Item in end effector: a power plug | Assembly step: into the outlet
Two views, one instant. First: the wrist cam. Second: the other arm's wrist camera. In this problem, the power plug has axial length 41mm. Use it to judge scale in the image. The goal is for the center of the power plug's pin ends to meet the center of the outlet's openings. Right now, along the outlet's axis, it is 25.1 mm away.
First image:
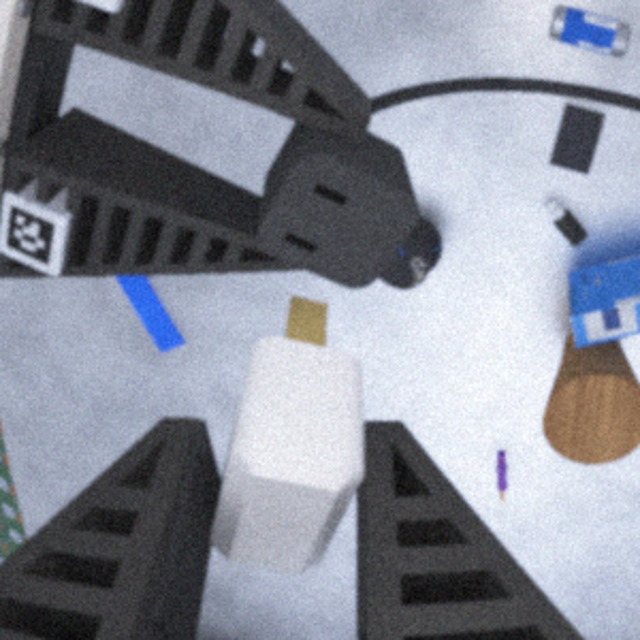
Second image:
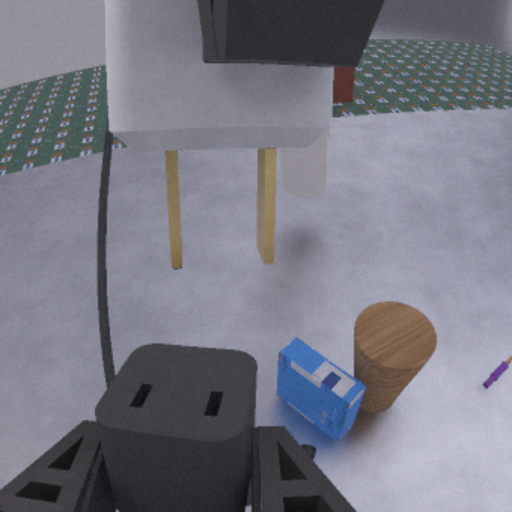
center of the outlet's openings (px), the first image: (315, 219)
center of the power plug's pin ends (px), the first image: (300, 329)
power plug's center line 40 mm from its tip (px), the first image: (278, 525)
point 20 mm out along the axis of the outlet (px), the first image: (316, 279)
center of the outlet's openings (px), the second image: (177, 399)
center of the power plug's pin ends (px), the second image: (221, 259)
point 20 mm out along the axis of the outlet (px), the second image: (170, 290)
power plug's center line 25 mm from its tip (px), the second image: (218, 81)
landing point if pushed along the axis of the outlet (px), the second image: (222, 400)
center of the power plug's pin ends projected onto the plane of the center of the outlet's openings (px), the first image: (302, 248)
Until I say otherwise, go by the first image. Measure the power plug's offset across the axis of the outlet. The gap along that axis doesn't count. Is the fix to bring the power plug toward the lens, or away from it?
Toward the lens, 7 mm.
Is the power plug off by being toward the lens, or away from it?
Away from the lens, 7 mm.
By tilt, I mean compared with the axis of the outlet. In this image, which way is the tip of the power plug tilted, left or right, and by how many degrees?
Right, 4 degrees
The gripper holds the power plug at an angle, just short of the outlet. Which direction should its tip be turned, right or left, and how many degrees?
Left, 4 degrees
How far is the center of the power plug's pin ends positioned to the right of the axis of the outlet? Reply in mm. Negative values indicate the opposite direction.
-3
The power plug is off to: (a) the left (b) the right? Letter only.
a
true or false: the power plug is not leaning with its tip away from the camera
false
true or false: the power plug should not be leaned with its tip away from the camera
true
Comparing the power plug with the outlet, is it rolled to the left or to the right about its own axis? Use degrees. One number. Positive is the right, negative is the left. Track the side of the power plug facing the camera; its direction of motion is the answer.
-14
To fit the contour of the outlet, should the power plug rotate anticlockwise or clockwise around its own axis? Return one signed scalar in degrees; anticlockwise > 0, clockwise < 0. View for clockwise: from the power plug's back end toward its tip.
-14
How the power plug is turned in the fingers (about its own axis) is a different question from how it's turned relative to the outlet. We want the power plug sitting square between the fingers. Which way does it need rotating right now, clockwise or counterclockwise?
It needs rotating counterclockwise, by 17°.
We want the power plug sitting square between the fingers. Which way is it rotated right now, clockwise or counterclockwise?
Right now it's rotated clockwise, by 17°.
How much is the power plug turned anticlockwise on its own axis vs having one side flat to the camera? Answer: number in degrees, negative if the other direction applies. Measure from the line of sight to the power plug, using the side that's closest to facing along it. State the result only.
-8
